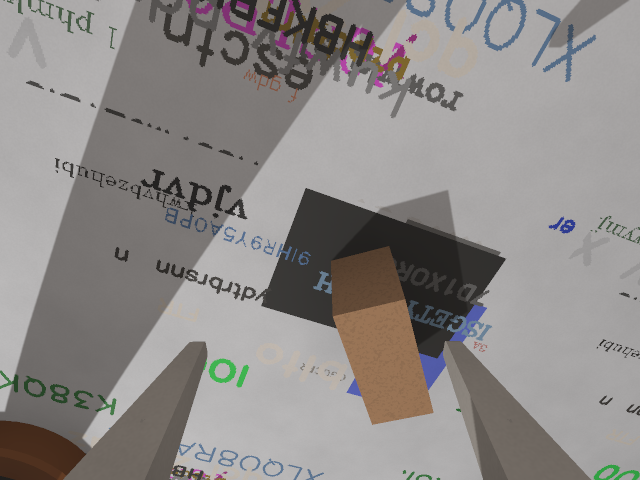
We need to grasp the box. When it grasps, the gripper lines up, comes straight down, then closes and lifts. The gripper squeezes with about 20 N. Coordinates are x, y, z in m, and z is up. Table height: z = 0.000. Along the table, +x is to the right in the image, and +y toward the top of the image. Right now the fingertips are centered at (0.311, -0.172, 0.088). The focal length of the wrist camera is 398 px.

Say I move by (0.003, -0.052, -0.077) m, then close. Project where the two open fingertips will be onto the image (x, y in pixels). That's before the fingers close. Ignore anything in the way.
(269, 316) and (392, 315)

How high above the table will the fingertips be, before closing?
0.011 m

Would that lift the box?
No.

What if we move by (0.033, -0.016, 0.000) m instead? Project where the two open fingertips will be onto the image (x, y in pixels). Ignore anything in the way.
(337, 394) and (558, 394)

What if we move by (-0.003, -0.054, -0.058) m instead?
(250, 347) and (384, 346)
